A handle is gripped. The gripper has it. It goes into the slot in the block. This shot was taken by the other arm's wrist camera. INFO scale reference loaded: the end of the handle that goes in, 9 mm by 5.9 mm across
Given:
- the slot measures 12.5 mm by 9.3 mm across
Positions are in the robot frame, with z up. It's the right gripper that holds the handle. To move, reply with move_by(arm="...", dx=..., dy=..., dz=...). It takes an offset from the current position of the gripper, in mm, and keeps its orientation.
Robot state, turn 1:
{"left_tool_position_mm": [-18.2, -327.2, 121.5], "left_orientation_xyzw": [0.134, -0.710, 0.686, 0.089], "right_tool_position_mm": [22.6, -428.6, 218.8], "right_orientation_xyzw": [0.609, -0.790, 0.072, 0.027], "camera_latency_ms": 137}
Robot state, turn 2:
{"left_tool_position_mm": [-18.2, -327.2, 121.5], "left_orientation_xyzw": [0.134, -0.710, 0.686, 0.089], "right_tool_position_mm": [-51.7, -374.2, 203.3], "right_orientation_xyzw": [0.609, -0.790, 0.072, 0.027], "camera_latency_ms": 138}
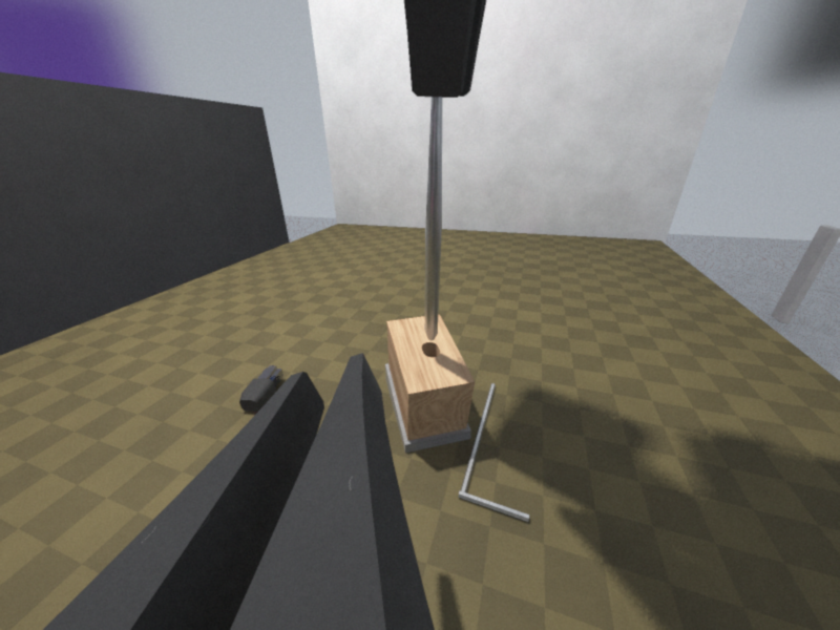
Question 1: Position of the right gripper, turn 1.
[22.6, -428.6, 218.8]

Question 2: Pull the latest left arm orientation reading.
[0.134, -0.710, 0.686, 0.089]
